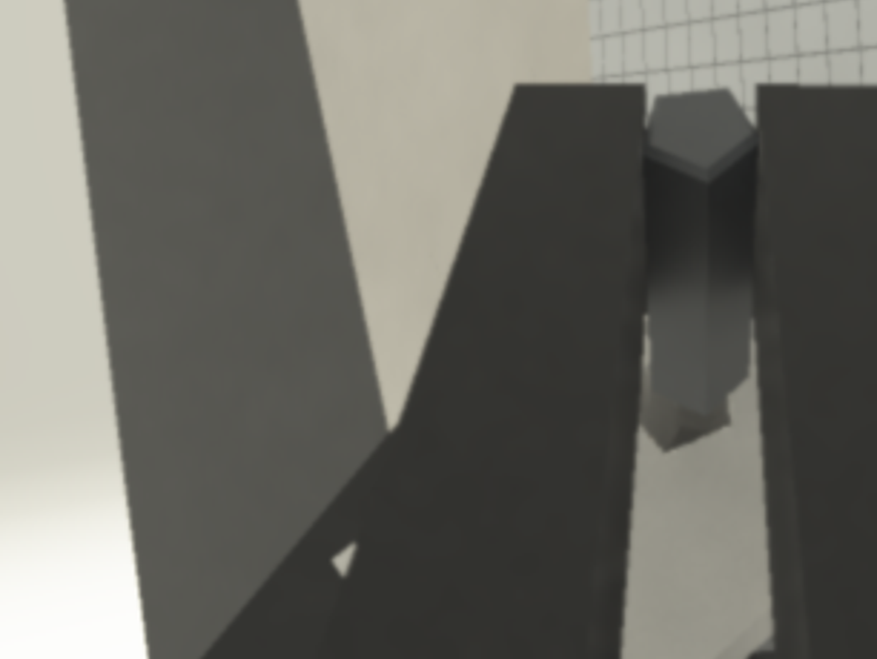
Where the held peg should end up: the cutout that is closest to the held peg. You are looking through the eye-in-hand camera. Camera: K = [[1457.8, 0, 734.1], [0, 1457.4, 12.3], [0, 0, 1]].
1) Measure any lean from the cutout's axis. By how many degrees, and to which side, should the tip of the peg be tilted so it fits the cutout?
7° to the right

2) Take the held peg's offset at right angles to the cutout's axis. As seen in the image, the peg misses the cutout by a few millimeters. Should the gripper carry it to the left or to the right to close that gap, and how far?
To the left, 2.5 mm

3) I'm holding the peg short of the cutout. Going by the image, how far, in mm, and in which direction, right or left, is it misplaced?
2.5 mm, right

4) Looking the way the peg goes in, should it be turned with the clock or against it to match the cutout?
With it

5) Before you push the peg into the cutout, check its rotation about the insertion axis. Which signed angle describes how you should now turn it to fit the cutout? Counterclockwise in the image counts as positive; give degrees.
-23°
